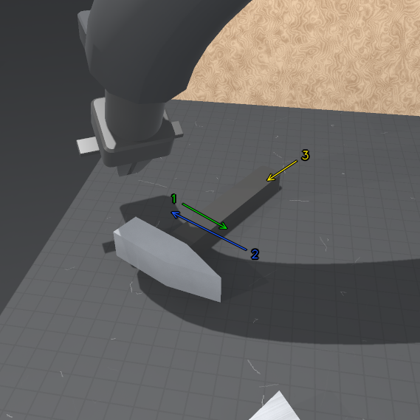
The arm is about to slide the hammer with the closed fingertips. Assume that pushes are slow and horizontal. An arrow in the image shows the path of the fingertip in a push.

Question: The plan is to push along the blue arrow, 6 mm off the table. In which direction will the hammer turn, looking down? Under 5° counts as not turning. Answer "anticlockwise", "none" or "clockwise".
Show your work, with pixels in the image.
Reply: The push goes from (246, 249) to (172, 212).
In the image, it goes mostly left.
The center of mass is at (167, 251). Projected to the push's height, it's at (168, 258).
The push's line passes above the center of mass.
Pushing left, above the center of mass, turns it counterclockwise.
Answer: anticlockwise
